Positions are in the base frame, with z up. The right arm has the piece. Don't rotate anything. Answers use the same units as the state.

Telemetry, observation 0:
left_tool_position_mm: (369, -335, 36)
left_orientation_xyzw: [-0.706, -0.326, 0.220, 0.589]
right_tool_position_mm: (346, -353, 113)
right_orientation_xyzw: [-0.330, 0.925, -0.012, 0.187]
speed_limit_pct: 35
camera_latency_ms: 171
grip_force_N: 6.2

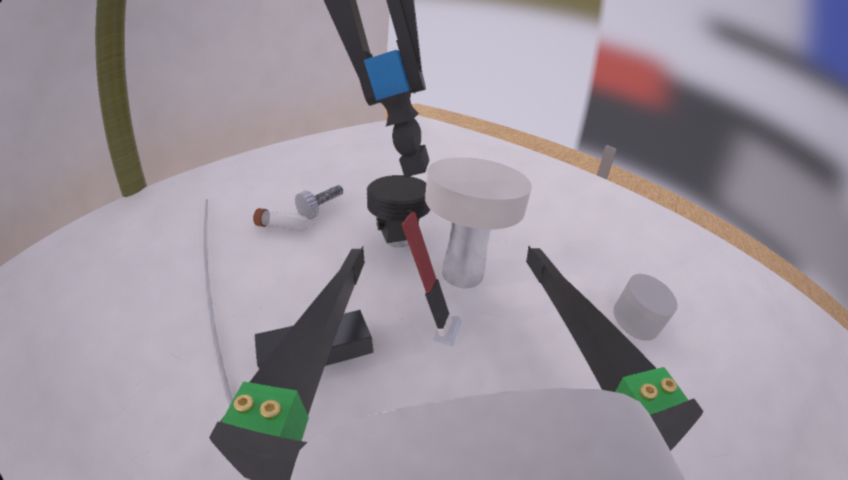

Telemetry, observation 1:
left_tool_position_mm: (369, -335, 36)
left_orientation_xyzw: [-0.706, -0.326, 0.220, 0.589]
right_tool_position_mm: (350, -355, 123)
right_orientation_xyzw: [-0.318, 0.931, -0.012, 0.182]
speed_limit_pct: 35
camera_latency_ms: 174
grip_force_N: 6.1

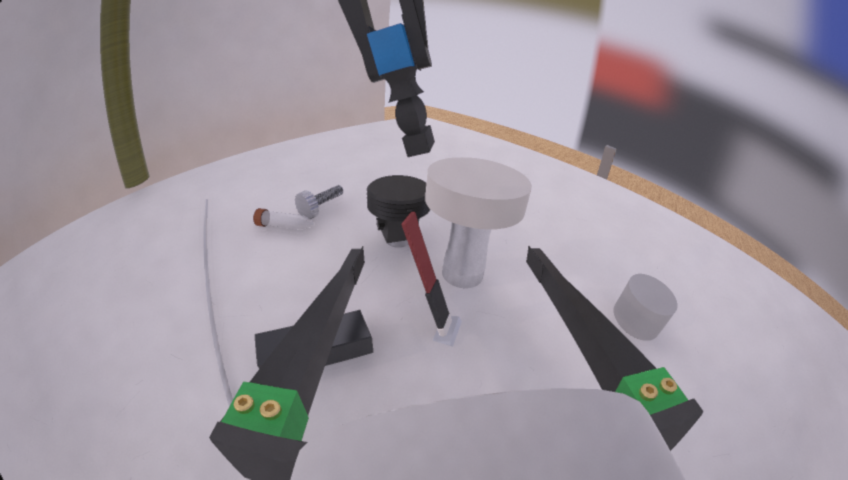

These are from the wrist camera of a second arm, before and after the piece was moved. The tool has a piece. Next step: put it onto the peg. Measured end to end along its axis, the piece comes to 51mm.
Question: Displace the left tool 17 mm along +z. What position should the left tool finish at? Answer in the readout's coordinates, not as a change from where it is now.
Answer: (369, -335, 53)
